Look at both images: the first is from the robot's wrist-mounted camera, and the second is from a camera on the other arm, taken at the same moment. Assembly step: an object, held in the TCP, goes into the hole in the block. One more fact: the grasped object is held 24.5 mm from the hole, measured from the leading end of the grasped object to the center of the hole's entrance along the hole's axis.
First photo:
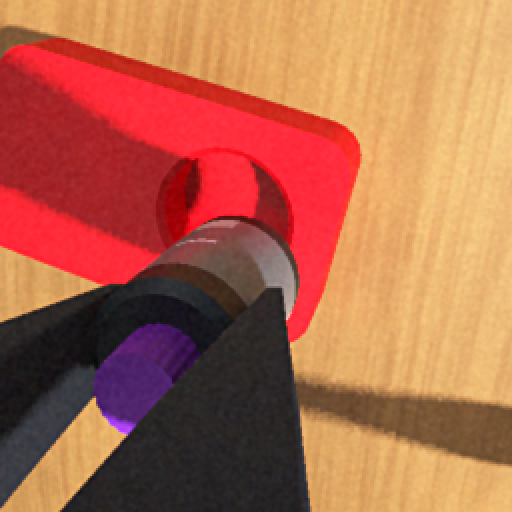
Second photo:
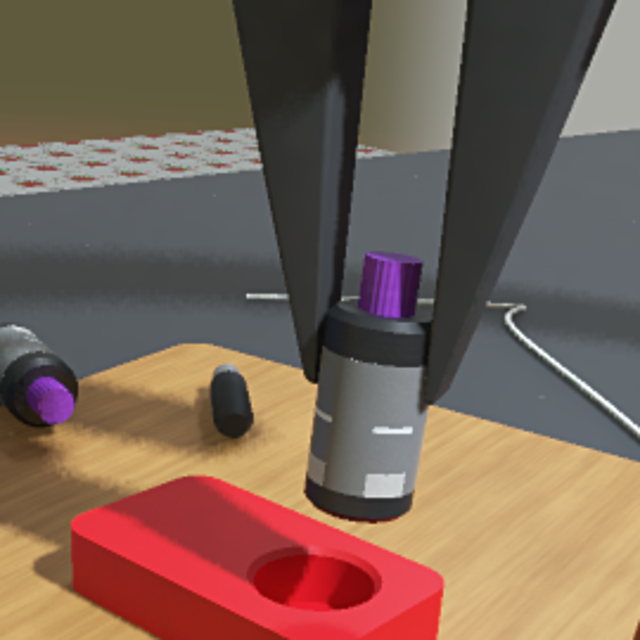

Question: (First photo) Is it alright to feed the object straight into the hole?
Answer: No. Swing the object's rear end 5° toward the bottom of the picture, pivoting on its leading end. Move the object 10.8 mm to the left and 4.2 mm toward the top of the picture. Then slide it straight in.
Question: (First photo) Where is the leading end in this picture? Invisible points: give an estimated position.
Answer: [239, 274]
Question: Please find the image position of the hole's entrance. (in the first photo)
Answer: [223, 219]
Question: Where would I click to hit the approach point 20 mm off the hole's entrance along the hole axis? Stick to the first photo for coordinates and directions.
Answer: [195, 248]
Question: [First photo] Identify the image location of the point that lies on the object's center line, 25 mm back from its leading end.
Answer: [205, 314]
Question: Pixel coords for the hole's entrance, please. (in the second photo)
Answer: [314, 577]
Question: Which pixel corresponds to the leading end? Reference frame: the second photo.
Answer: [356, 505]
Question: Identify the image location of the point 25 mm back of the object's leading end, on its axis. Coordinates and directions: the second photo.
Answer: [371, 406]
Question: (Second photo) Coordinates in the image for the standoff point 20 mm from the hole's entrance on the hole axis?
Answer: [319, 506]
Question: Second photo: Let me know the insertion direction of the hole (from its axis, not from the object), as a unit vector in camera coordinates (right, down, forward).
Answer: [-0.07, 0.89, 0.44]
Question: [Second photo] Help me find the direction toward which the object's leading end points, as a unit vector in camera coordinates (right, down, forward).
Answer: [-0.13, 0.92, 0.37]
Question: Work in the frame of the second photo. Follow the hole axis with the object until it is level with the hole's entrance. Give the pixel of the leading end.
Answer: [348, 593]
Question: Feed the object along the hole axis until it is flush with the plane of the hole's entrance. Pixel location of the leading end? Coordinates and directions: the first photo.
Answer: [268, 236]
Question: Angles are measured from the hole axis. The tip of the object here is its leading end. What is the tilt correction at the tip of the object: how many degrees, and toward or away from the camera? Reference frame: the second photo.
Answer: 4° away from the camera
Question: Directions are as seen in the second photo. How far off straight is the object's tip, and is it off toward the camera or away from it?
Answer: 4°, toward the camera
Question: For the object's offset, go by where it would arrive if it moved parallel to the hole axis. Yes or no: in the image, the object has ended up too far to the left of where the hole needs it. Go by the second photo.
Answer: No
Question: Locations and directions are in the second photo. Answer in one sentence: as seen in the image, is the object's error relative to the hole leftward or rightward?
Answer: Its error is rightward.
